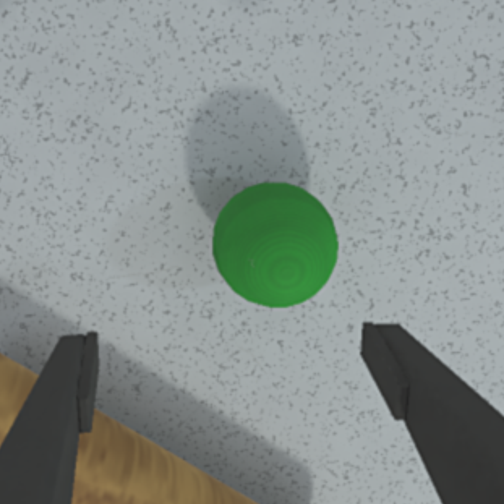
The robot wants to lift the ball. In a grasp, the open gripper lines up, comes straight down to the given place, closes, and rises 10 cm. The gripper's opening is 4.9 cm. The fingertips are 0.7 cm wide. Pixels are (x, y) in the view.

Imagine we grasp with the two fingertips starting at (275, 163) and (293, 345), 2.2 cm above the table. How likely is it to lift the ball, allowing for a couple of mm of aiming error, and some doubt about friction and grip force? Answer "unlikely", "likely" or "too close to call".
too close to call
